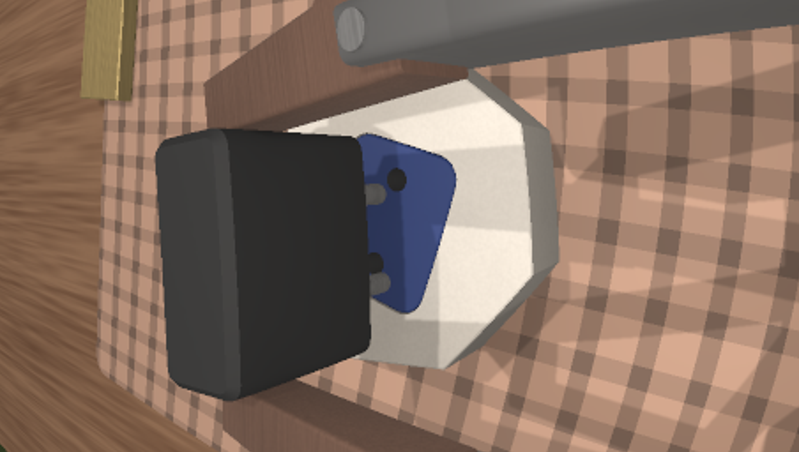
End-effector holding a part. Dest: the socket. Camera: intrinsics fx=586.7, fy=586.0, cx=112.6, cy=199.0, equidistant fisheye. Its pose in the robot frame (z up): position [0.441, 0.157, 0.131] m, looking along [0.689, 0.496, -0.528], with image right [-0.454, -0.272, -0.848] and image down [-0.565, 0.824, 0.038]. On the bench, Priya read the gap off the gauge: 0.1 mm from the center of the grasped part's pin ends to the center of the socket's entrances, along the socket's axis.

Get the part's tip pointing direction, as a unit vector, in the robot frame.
[0.00, 0.00, -1.00]
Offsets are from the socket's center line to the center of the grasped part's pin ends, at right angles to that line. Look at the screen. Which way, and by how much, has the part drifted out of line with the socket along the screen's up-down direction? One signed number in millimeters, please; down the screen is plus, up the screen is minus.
+3 mm
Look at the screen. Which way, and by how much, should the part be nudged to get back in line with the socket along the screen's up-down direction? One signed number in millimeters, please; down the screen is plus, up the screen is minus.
-3 mm
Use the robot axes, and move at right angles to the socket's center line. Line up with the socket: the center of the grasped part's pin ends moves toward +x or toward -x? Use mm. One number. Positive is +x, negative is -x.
+1
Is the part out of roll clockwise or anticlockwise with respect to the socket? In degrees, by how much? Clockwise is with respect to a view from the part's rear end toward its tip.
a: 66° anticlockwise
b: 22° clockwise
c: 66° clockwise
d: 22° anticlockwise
d
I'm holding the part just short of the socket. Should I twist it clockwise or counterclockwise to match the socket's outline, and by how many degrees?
Clockwise, 22 degrees.
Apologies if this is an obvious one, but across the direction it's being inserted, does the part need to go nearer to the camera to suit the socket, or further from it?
nearer
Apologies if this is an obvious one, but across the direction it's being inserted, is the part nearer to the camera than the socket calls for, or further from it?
further
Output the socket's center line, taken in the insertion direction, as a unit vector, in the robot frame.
[0.00, 0.00, -1.00]
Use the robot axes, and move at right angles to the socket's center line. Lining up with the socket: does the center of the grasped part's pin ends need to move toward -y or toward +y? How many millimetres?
-y, 3 mm
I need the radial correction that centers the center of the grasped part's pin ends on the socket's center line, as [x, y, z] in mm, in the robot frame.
[1.1, -3.4, 0.0]
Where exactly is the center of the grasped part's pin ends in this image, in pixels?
(381, 238)
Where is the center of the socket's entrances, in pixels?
(385, 222)
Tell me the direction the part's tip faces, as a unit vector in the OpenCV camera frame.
[0.85, -0.04, 0.53]
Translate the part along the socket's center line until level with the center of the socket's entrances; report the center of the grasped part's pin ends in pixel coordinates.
(381, 238)
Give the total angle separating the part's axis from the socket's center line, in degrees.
0°
